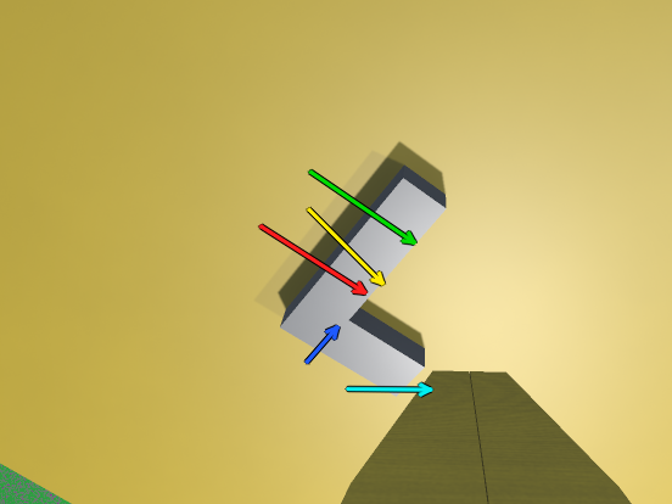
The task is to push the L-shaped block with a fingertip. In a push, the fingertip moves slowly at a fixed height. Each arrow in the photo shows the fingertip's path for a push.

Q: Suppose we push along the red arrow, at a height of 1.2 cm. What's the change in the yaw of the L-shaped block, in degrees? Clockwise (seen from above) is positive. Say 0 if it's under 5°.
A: 0
